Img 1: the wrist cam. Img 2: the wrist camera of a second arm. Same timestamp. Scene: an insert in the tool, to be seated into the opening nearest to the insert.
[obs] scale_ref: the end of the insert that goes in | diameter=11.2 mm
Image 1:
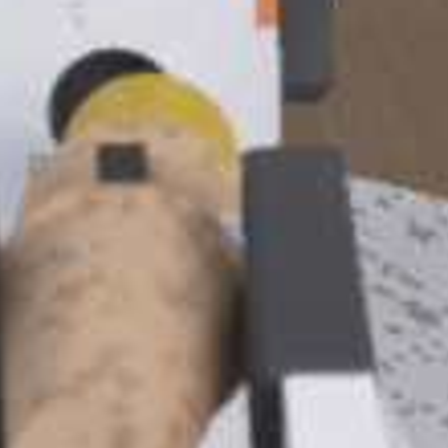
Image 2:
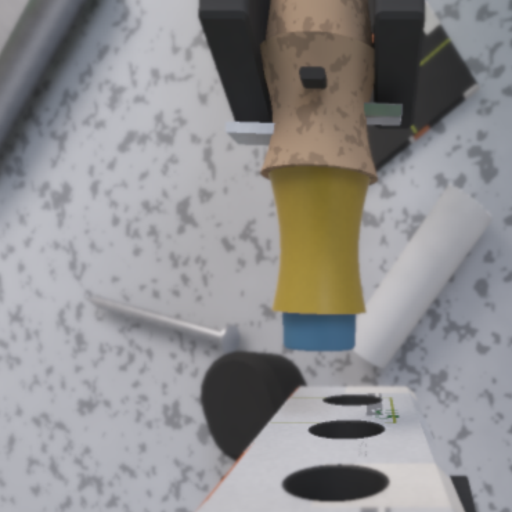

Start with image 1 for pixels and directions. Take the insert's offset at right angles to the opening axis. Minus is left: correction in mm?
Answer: -4 mm
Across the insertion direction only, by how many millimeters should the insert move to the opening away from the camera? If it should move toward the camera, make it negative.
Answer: +2 mm
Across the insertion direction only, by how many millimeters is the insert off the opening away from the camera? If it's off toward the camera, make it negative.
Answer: -2 mm
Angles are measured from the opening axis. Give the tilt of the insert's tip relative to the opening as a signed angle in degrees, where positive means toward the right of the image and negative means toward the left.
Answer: +2°
